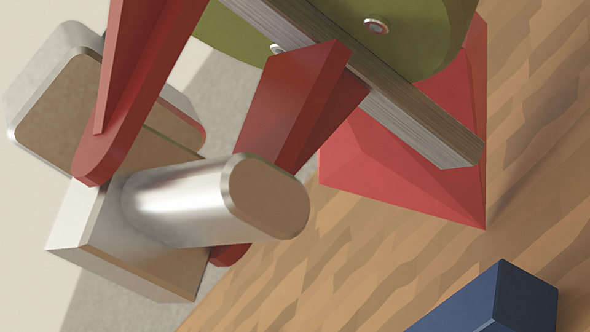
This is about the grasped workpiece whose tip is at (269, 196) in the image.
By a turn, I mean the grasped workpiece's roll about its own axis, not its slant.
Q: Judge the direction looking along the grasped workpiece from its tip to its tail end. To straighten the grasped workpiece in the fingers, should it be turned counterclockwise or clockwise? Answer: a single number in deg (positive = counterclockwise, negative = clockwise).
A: -5

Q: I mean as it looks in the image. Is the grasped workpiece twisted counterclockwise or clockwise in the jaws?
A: Counterclockwise
